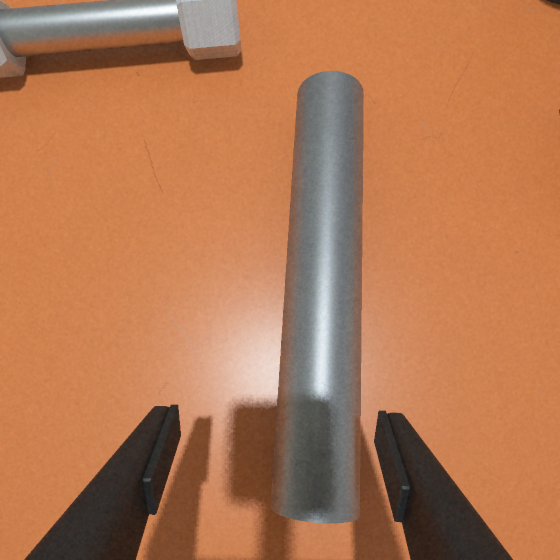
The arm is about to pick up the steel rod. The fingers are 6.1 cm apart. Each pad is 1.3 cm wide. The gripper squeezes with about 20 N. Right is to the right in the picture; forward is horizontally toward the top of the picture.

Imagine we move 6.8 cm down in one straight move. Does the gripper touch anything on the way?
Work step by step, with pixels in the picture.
Path of the gripper's tip: (277, 422) to (278, 415)
Height above the table: 7.3 cm to 0.5 cm
After 3.8 cm, a finger hits the steel rod at (353, 433).
Answer: Yes

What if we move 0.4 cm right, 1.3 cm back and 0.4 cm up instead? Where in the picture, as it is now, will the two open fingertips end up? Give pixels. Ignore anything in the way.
(187, 468) and (394, 474)

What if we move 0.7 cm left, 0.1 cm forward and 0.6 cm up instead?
(154, 416) and (358, 422)
